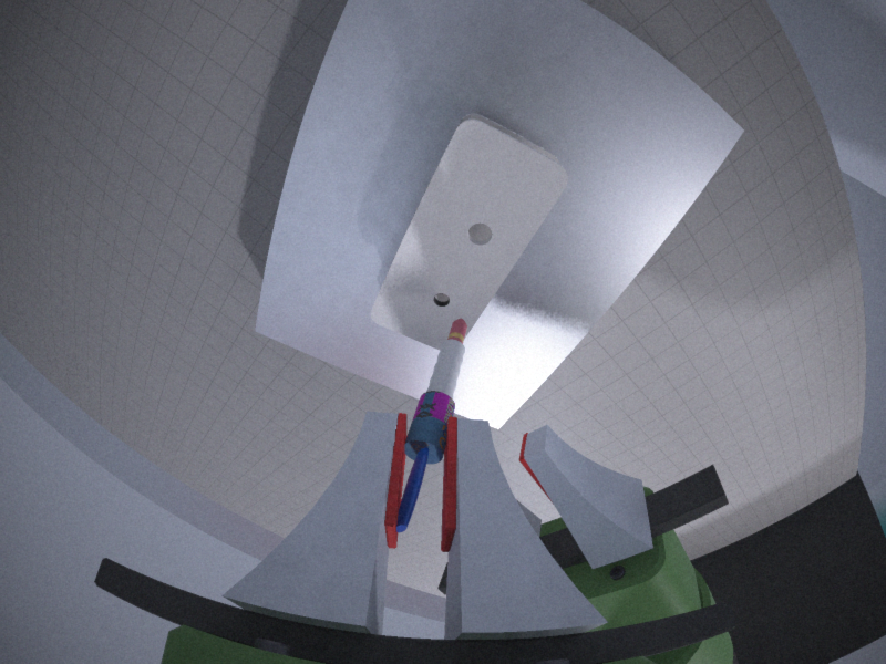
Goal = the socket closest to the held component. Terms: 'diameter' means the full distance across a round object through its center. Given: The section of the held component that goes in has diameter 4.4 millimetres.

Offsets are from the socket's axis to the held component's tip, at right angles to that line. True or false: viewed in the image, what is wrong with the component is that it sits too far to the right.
True
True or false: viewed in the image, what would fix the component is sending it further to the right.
False
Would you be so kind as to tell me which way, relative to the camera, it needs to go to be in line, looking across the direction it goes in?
Toward the camera
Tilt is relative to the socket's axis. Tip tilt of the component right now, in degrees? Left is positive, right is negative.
-6°
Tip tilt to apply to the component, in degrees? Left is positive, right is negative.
+6°
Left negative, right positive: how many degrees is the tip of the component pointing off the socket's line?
6°
